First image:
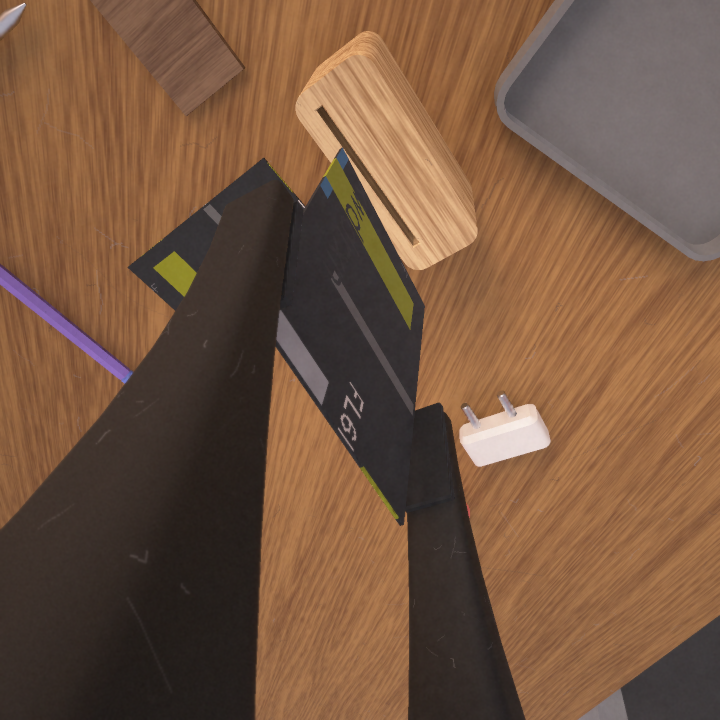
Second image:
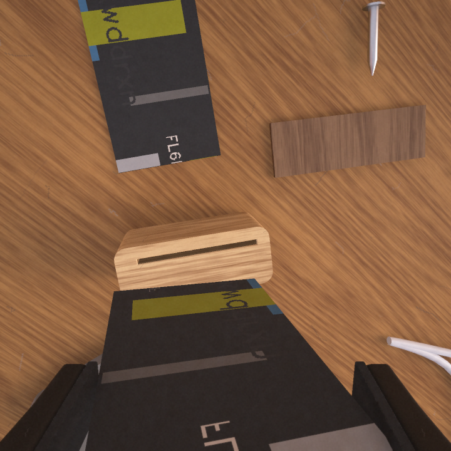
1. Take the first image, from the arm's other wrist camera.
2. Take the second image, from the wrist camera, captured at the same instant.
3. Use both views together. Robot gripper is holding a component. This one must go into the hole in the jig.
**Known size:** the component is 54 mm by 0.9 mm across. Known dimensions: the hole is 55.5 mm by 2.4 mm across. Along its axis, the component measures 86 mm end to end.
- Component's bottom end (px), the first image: (385, 232)
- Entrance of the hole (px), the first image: (370, 181)
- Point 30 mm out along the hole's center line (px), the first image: (362, 222)
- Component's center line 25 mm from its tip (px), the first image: (375, 270)
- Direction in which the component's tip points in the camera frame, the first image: [0.13, -0.57, 0.81]
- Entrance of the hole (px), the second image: (198, 251)
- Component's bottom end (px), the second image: (187, 285)
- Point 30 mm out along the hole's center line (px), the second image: (203, 275)
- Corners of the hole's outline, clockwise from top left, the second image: (136, 259), (256, 239), (256, 244), (137, 264)
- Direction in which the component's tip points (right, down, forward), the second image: [-0.23, -0.21, 0.95]
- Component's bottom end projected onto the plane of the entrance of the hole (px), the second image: (184, 261)
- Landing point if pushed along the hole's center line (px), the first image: (390, 192)
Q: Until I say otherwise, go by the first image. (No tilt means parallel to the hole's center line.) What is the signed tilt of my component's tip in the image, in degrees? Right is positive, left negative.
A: 3.1°
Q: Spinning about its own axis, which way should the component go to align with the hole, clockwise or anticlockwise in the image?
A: It should go anticlockwise.
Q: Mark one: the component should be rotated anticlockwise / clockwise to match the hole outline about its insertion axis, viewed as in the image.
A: anticlockwise
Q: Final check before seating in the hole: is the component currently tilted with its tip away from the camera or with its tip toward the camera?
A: It is tilted with its tip 3.5° away from the camera.
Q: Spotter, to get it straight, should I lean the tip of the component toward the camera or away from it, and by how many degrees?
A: Toward the camera, 3.5°
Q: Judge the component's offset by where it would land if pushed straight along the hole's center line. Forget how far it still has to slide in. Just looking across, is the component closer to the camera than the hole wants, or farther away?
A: farther away
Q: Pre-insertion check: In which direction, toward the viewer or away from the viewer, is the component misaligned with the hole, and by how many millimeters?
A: Away from the viewer, 2.6 mm
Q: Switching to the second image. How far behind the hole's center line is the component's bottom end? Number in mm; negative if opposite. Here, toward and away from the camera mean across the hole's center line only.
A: 3.4
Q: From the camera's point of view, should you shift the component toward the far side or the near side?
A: The near side
